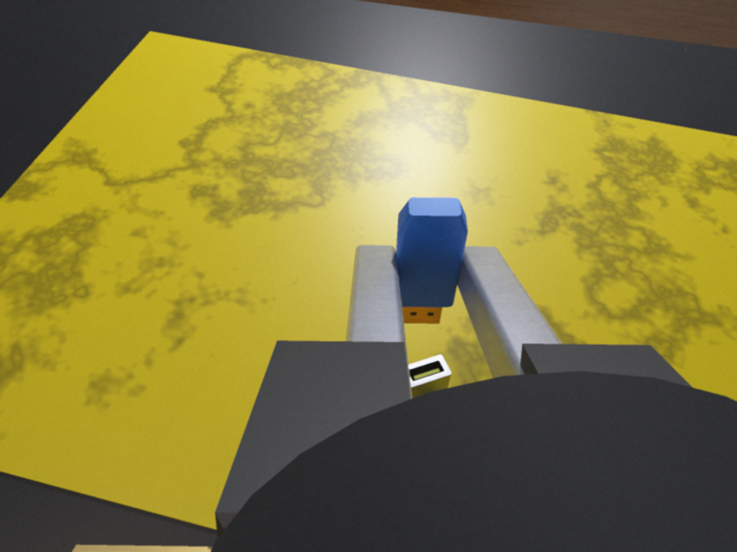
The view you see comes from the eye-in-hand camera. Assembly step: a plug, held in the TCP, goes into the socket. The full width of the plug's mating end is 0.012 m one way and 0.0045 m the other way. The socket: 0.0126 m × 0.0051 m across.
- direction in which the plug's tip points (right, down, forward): [0.00, 0.62, 0.78]

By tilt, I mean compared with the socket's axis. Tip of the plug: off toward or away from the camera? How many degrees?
Away, 4°

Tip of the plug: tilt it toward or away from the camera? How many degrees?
Toward, 4°

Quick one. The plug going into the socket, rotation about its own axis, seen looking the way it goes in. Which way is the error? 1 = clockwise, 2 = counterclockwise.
1

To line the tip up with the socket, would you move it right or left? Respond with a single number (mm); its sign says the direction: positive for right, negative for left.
5

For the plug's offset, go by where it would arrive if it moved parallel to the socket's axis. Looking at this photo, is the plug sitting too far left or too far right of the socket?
It's sitting too far left.

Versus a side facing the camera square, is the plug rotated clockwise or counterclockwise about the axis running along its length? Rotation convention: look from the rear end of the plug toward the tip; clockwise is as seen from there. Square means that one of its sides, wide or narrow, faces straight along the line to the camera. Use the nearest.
counterclockwise
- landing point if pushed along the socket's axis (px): (413, 368)
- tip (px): (420, 318)
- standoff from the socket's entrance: 29 mm
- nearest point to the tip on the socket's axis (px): (434, 320)
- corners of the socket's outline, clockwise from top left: (406, 370), (439, 359), (445, 371), (412, 381)
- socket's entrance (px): (426, 370)
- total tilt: 4°
